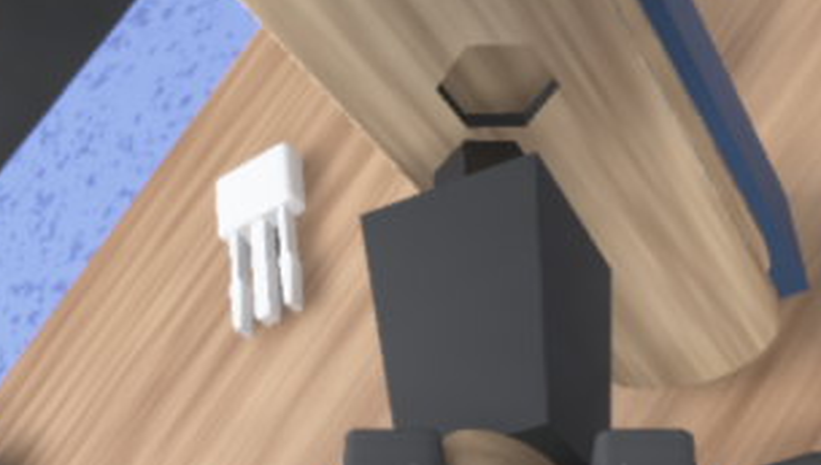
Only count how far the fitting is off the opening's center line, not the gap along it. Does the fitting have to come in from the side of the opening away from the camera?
Yes
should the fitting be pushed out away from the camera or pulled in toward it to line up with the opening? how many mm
pulled in toward the camera, 6.0 mm
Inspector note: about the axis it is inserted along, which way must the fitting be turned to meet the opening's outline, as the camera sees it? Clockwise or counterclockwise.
counterclockwise
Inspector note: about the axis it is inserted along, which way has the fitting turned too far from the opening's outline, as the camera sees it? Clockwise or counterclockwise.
clockwise
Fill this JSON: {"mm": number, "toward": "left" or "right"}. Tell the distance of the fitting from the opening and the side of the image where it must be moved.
{"mm": 2.0, "toward": "right"}
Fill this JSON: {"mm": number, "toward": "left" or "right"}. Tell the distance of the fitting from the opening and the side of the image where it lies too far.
{"mm": 2.0, "toward": "left"}
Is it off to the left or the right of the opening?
left
